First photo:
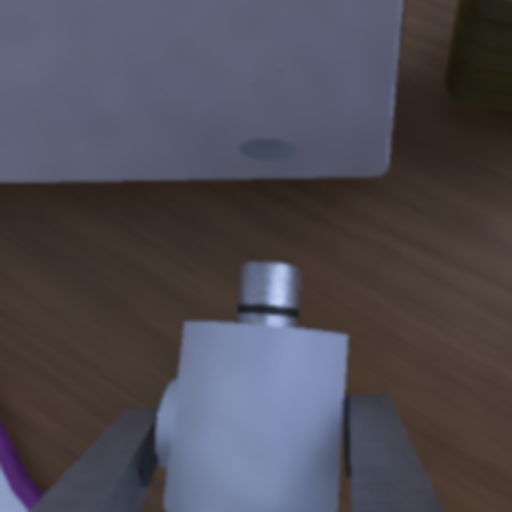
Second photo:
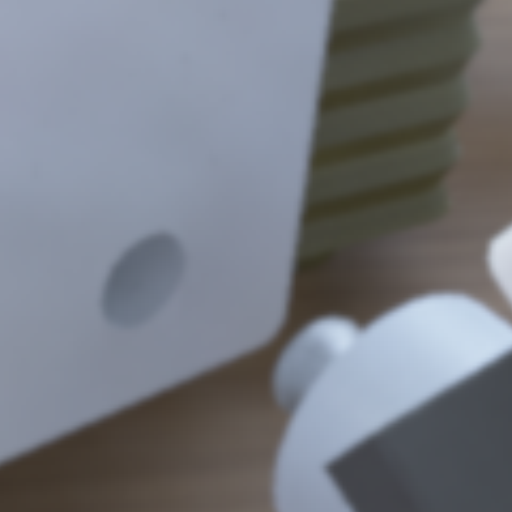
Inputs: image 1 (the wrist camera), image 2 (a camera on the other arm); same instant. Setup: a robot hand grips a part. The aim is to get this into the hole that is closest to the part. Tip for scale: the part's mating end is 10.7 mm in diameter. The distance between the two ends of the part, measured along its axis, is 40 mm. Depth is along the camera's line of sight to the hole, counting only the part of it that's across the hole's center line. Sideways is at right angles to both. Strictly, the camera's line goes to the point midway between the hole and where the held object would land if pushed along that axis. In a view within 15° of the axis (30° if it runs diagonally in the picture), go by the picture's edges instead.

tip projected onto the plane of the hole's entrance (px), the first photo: (276, 144)
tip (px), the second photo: (313, 362)
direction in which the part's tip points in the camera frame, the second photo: [-0.55, -0.50, 0.66]
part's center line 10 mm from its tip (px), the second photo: (381, 417)
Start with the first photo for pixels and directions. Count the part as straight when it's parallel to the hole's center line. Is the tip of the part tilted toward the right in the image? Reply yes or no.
yes
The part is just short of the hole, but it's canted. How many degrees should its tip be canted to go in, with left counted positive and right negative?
+3°
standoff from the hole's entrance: 23.2 mm
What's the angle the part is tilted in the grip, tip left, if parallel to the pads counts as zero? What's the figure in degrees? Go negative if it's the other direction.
-9
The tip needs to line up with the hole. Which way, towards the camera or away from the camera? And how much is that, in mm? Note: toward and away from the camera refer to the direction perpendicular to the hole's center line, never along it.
away, 3.4 mm
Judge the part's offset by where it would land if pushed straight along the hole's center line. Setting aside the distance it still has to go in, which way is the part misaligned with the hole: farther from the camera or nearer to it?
Nearer
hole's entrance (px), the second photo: (143, 281)
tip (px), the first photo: (272, 267)
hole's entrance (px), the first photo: (269, 150)
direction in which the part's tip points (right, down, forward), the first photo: [0.08, -0.98, 0.19]
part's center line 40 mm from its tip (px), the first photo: (250, 507)
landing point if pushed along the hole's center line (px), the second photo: (160, 251)
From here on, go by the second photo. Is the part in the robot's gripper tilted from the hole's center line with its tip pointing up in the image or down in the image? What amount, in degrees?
up, 2 degrees
